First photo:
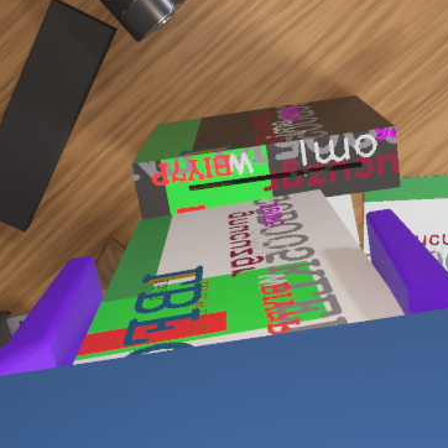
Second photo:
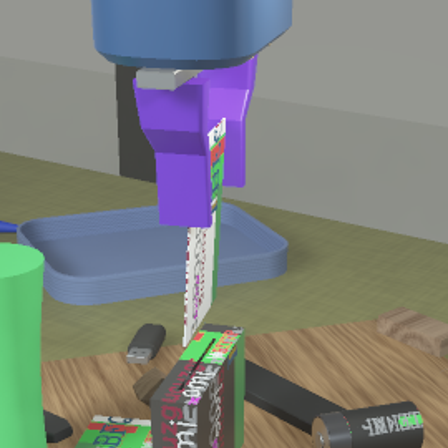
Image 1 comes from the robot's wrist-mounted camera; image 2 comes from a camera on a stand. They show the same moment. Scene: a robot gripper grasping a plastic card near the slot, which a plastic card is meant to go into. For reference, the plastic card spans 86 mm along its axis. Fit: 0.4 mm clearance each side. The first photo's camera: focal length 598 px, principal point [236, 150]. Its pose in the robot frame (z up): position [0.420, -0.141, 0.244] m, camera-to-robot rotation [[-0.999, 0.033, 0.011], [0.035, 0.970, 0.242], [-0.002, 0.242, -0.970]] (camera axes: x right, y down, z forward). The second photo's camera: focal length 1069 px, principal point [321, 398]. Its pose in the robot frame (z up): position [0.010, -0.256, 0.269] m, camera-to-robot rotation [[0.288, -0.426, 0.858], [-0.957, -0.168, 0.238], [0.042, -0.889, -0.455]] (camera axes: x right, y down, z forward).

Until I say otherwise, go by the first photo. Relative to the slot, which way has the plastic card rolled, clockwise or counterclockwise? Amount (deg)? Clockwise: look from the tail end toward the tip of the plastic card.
counterclockwise, 1°

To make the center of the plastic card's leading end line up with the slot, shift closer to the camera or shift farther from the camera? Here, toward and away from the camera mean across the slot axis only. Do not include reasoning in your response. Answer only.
closer

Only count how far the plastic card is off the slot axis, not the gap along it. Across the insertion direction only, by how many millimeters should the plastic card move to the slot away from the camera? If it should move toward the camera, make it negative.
-3.9 mm

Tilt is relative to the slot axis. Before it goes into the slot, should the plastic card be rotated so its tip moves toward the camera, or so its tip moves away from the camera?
It should be rotated so its tip moves toward the camera.

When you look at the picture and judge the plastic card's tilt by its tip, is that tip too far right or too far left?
The tip is too far left.

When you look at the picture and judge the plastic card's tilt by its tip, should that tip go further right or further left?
The tip should go further right.
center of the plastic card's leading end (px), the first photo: [229, 206]
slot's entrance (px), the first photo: [274, 176]
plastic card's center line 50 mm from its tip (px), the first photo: [233, 268]
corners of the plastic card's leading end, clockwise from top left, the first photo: [143, 219], [315, 189], [315, 192], [144, 222]
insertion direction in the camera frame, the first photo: [0.00, -0.24, 0.97]
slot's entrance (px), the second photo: [198, 362]
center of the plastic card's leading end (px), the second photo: [200, 321]
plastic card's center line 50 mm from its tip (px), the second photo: [205, 216]
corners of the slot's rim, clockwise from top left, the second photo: [212, 339], [216, 339], [182, 389], [178, 388]
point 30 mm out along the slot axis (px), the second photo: [197, 300]
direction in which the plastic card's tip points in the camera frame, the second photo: [-0.10, 0.86, 0.50]
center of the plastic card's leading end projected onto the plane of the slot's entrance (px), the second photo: [200, 348]
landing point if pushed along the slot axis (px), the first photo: [230, 191]
